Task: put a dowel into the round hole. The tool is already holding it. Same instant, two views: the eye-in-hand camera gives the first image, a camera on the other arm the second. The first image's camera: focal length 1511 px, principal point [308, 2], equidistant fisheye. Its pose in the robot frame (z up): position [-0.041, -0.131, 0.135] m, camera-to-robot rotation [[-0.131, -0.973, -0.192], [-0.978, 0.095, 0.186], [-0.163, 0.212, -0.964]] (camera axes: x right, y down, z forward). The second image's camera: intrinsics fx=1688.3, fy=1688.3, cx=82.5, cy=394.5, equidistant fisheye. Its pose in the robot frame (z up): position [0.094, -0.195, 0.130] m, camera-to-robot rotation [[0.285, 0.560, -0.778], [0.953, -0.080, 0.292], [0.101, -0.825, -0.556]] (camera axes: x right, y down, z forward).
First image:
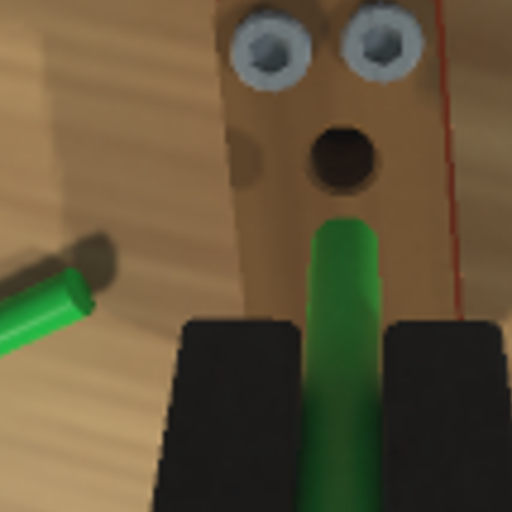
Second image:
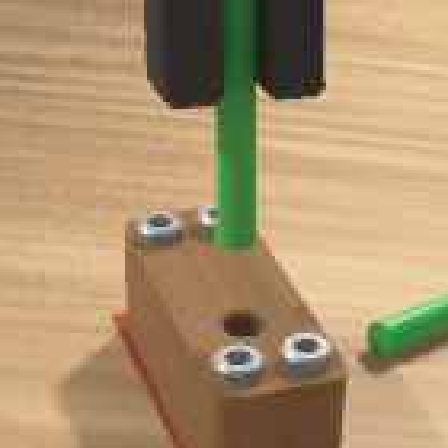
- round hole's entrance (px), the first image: [342, 159]
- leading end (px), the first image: [344, 246]
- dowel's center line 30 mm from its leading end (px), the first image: [340, 466]
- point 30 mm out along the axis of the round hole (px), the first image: [340, 298]
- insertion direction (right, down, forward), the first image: [0.03, -0.20, 0.98]
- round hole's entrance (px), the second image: [243, 323]
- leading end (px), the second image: [236, 241]
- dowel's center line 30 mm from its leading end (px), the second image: [235, 23]
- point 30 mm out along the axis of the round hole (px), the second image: [248, 121]
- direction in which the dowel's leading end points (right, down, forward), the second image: [0.04, 0.86, 0.50]
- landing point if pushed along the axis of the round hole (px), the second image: [235, 308]
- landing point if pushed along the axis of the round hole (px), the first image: [345, 202]
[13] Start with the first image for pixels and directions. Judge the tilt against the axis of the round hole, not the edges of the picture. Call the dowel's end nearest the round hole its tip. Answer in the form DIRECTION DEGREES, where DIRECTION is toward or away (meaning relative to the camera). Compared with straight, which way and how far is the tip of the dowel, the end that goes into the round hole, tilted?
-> toward 6
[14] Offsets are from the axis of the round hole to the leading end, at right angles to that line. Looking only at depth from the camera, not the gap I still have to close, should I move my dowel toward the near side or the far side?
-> Toward the near side.
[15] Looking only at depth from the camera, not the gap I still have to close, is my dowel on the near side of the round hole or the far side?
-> It's on the far side.
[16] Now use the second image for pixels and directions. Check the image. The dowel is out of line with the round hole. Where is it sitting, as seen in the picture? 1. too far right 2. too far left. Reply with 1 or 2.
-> 2
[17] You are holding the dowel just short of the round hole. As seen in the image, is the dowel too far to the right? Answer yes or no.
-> No
